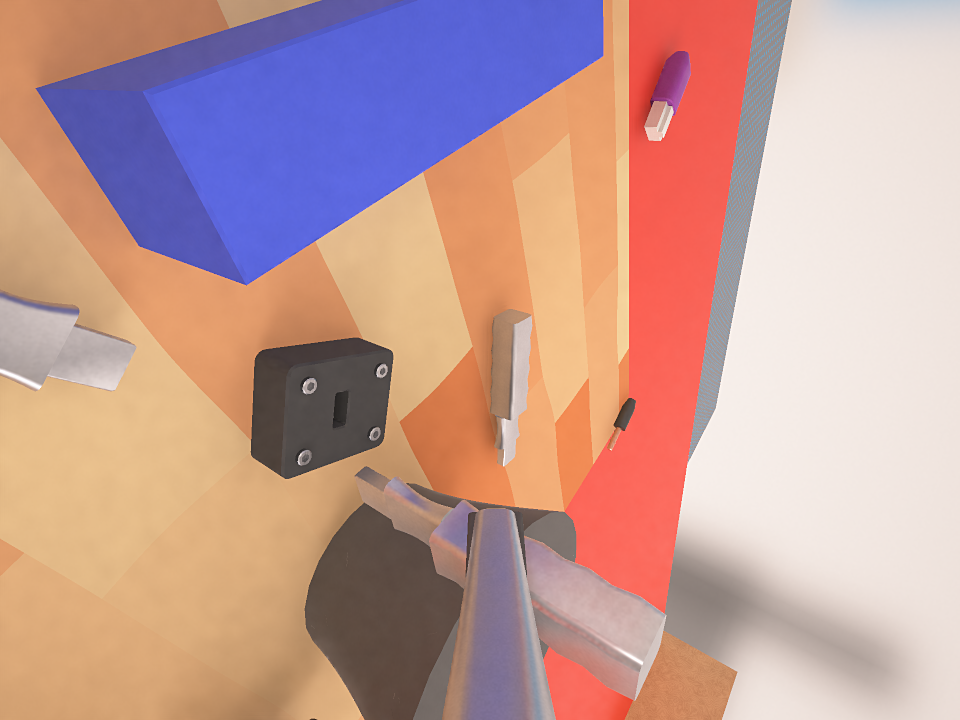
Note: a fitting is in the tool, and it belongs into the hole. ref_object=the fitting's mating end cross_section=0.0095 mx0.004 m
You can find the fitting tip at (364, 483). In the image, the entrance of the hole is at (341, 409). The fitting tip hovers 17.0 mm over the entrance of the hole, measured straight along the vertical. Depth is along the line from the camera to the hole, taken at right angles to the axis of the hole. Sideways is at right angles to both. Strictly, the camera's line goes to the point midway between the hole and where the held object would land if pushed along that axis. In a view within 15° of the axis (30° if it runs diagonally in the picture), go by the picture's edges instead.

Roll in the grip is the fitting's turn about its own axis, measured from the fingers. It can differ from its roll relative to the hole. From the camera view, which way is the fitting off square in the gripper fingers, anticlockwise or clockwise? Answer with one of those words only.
anticlockwise
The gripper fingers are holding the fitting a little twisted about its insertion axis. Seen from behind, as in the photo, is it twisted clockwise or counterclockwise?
Counterclockwise
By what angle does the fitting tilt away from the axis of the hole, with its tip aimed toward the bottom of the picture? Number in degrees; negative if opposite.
-0.6
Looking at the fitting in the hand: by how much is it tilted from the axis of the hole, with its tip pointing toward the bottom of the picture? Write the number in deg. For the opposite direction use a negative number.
-0.6
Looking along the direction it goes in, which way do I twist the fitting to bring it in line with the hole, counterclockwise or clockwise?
Twist it 24.3° clockwise.
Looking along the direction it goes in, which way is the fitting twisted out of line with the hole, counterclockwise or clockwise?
It's twisted 24.3° counterclockwise out of line.
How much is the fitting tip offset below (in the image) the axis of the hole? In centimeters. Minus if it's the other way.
+1.31
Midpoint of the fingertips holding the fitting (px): (495, 556)
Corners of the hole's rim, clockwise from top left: (336, 393), (350, 390), (346, 425), (333, 429)
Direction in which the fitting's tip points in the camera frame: [-0.80, -0.29, 0.53]
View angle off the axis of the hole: 46.8 degrees
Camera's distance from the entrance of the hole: 14.3 cm
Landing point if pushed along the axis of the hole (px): (318, 456)
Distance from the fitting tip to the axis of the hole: 1.32 cm
